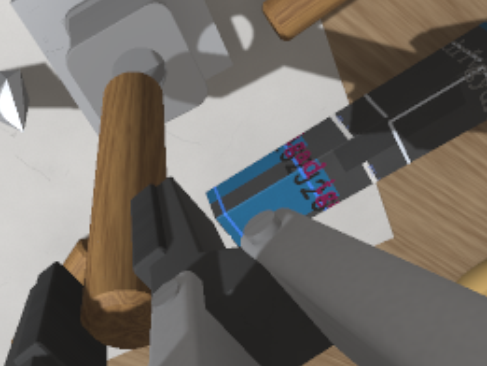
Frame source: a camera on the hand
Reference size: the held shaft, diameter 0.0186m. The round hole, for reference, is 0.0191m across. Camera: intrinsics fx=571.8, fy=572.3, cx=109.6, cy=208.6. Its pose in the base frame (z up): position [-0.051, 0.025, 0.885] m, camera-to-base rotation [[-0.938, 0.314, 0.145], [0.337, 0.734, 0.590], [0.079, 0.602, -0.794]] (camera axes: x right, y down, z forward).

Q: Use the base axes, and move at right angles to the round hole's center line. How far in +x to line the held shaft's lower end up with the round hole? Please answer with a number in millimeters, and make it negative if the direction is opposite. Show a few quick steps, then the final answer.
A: Move right ≈ 3.7 mm, along [-1.00, 0.07, 0.00]
Move away from the camera ≈ 3.1 mm, along [0.07, 1.00, 0.00]
x: 3.7 × -1.0 + 3.1 × 0.07 = -3.5 mm
So: -3.5
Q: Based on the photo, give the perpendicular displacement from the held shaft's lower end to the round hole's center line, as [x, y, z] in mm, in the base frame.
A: [-3.4, 3.3, 0.0]
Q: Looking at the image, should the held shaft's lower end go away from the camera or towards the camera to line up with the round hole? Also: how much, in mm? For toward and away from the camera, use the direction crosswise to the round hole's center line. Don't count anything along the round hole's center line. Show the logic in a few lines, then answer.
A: Leading end at (133, 95), round hole at (139, 74)
Gap along the axis ≈ 20.1 mm
Pushed straight in, it lands at (126, 69)
Its miss has a component of 8.4 px towards the camera
Scale that way ≈ 2.73 px/mm
Offset = 8.4 / 2.73 = 3.1 mm
So: Away, 3.1 mm
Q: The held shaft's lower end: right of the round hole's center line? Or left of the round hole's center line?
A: Left
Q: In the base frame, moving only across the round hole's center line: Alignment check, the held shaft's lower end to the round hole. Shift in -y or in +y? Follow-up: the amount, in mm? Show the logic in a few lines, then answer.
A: Move right ≈ 3.7 mm, along [-1.00, 0.07, 0.00]
Move away from the camera ≈ 3.1 mm, along [0.07, 1.00, 0.00]
y: 3.7 × 0.07 + 3.1 × 1.0 = 3.4 mm
So: +y, 3.4 mm
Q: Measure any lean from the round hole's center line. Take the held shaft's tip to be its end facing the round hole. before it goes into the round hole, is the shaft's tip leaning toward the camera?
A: yes
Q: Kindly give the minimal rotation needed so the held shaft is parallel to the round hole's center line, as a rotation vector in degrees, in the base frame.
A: [2, -8, 0]
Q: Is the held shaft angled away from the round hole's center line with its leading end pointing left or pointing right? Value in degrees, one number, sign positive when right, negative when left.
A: 8
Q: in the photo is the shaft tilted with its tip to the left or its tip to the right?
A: right
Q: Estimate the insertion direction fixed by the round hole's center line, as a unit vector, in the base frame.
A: [0.00, 0.00, -1.00]
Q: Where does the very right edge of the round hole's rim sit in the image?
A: (166, 66)
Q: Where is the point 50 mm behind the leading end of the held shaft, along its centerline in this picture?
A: (130, 201)
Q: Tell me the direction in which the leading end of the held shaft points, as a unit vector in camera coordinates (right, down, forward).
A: [0.05, -0.67, 0.74]
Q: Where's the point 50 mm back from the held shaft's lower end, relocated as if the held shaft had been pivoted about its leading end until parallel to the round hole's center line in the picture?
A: (156, 187)
